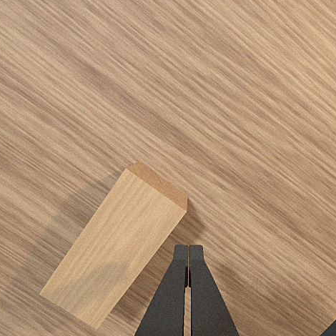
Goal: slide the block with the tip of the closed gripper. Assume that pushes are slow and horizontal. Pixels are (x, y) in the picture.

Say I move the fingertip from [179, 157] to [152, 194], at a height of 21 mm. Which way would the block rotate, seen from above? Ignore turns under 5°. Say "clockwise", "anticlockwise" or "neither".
neither
